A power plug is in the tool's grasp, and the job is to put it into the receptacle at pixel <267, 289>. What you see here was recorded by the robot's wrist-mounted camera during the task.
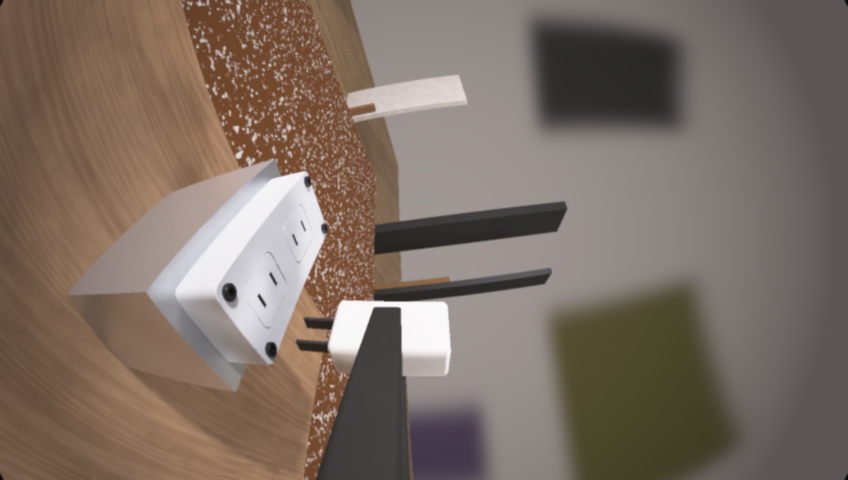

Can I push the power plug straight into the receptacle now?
No. Tilt the power plug's rear end 6° toward the top of the picture and 6° nearer to the camera, pivoting on its tip. Shift the power plug 19 mm toward the top of the picture and 17 mm nearer to the camera. Then push it straight in.

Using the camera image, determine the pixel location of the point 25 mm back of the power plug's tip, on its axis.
[355, 337]

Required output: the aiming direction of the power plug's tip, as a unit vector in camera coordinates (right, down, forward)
[-1.00, 0.00, 0.00]

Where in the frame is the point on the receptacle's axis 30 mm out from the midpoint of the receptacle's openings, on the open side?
[334, 284]

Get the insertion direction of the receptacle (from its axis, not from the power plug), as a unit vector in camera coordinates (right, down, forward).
[-0.99, 0.12, 0.08]

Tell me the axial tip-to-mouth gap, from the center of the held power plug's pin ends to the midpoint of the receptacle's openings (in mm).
5

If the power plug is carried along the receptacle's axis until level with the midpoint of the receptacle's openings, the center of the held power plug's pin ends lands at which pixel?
[292, 333]

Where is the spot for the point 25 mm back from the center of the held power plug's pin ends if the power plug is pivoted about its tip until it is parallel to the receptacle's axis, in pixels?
[353, 331]

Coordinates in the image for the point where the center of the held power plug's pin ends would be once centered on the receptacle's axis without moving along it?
[277, 288]

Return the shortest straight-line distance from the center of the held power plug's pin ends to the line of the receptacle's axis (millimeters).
26
